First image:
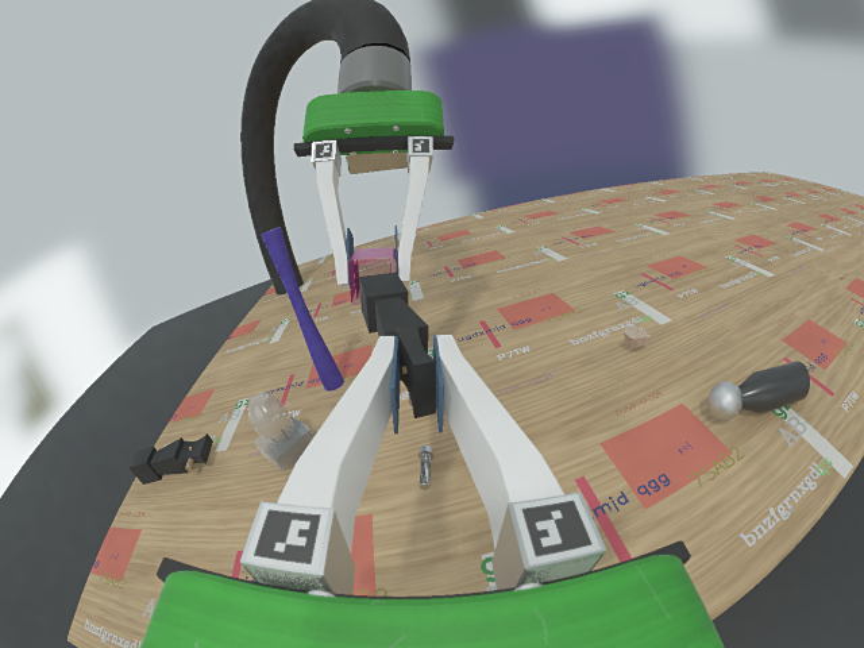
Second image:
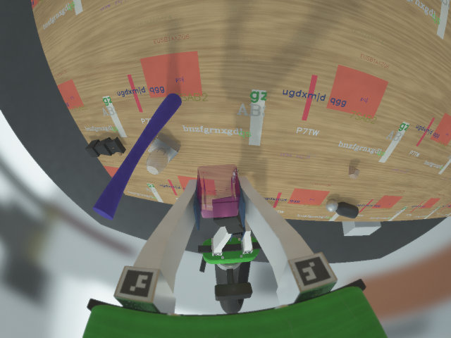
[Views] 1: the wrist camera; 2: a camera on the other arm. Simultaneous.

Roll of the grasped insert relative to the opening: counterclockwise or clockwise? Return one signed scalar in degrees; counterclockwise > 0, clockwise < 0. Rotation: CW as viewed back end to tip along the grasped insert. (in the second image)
0
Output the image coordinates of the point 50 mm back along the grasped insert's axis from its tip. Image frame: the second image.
(233,221)
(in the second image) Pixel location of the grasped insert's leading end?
(223,208)
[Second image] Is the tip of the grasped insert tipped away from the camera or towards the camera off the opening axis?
Towards
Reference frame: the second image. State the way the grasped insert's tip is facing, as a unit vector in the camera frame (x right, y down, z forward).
[-0.22, -0.51, -0.83]
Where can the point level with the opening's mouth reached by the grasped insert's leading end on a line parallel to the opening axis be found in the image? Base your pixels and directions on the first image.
(378,283)
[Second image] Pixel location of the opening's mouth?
(219,201)
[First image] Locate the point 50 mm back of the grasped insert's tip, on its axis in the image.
(399,336)
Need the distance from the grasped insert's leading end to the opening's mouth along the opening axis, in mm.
14 mm
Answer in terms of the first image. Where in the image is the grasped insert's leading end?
(378,290)
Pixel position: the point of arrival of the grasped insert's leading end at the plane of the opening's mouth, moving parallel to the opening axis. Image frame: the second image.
(223,200)
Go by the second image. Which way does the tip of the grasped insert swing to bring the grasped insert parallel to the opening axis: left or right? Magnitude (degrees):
Right, 13°
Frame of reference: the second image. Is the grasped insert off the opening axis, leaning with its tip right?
No
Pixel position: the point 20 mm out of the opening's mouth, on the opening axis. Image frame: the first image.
(371,293)
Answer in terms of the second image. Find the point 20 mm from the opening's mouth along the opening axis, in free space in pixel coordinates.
(219,211)
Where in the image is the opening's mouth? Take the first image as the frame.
(372,282)
